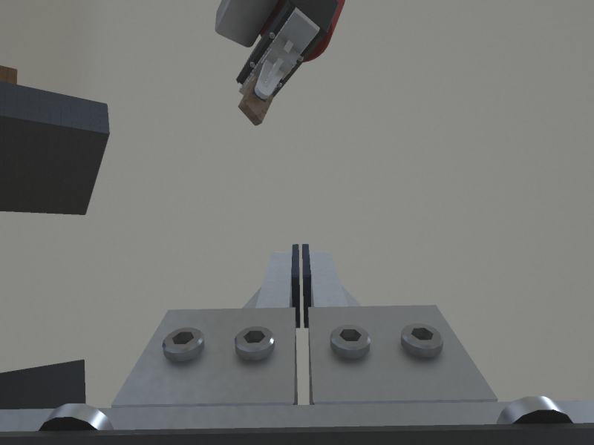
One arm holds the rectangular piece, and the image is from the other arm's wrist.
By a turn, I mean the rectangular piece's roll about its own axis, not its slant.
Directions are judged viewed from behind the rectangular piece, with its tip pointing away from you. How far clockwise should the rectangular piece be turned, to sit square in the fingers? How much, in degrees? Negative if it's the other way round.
+18
